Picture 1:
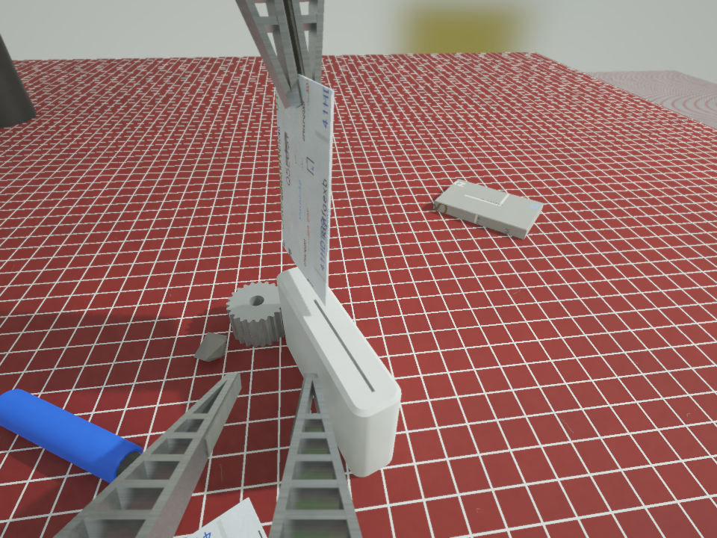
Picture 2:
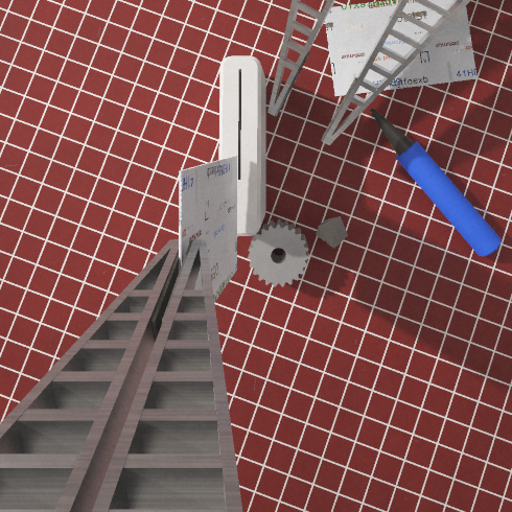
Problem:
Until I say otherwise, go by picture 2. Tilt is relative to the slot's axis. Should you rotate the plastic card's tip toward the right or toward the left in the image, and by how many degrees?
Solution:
Toward the left, 5°
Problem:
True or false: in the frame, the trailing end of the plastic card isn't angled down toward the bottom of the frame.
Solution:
False
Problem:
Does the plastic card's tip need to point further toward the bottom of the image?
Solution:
Yes
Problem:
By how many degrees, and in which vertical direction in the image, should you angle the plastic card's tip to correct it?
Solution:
3° down
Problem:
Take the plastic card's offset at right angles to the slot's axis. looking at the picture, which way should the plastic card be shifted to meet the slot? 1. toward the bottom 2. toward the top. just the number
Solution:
2
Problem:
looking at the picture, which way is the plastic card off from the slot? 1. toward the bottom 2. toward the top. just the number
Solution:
1
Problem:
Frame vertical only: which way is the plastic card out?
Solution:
Toward the bottom
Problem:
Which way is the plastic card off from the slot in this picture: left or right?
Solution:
left
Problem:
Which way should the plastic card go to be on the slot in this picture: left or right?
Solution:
right
